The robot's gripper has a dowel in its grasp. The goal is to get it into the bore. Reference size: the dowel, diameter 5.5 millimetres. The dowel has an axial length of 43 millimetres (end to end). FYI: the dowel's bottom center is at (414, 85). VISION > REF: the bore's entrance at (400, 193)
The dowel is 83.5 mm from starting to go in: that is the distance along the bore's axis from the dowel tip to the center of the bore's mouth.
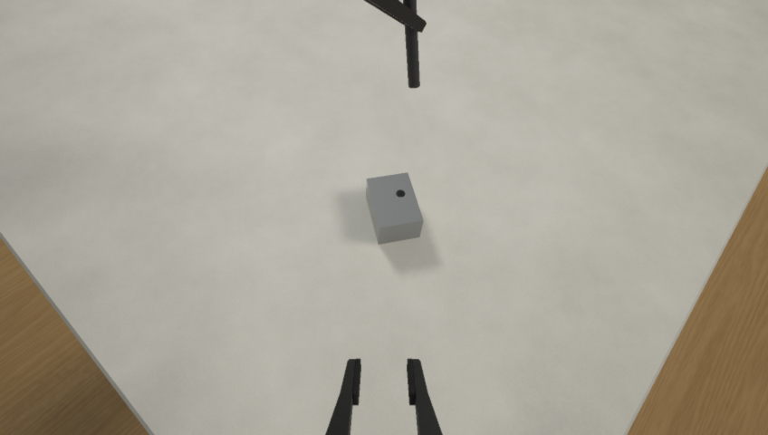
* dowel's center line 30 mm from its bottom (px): (410, 17)
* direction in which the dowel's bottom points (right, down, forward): [0.09, 0.76, 0.64]
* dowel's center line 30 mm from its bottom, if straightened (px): (422, 26)
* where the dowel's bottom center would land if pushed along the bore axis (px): (399, 193)

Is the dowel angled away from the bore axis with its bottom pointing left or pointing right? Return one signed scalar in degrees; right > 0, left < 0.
10

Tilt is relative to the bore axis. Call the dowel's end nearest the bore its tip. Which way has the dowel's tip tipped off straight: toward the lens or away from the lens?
Toward the lens, by 16°.

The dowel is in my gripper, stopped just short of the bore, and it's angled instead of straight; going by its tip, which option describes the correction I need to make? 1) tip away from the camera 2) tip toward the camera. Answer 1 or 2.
1
